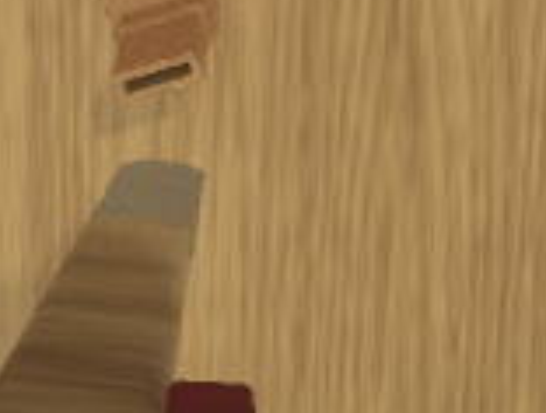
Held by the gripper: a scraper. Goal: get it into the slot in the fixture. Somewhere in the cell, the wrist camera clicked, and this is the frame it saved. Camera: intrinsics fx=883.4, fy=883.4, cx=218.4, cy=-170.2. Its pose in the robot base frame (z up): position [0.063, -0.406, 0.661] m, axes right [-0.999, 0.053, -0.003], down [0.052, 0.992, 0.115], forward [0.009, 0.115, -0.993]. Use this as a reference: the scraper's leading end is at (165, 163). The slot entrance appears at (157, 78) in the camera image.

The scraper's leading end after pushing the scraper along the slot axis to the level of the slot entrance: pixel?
(177, 71)
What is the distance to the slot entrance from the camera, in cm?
24.4 cm
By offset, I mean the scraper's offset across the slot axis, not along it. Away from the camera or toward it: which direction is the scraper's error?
Toward the camera.
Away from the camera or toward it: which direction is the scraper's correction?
Away from the camera.
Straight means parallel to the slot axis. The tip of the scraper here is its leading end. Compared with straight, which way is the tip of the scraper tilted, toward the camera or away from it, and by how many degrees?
Away from the camera, 15.0°
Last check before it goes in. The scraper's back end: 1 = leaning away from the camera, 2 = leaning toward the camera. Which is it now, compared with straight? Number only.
2
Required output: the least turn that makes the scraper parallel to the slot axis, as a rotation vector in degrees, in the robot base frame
[-15, 0, 0]
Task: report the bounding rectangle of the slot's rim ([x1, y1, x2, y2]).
[121, 62, 192, 94]
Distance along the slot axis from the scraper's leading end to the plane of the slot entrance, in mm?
50.0 mm
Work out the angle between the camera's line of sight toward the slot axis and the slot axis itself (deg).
22.7°
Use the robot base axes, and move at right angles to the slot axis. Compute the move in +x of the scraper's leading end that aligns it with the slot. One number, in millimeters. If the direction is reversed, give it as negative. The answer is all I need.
5.5
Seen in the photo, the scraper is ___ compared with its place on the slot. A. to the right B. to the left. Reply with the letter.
A
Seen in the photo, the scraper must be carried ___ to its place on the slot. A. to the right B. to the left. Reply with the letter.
B
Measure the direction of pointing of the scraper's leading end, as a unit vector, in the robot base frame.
[0.00, 0.26, -0.96]
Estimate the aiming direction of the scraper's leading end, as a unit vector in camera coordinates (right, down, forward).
[0.02, 0.15, 0.99]
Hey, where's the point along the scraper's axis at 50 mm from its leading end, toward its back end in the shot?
(140, 236)
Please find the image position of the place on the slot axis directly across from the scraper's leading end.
(139, 172)
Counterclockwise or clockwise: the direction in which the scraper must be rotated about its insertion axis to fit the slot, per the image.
counterclockwise
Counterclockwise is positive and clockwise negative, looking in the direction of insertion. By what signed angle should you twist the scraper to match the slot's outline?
+22.3°
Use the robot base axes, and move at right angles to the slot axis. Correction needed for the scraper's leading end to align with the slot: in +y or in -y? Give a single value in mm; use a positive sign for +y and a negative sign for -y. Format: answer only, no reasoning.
1.7
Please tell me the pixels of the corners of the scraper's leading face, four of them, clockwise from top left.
(145, 159), (186, 163), (186, 167), (144, 163)
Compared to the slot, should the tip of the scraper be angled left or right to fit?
Left.
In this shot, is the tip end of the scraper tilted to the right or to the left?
It's tilted to the right.
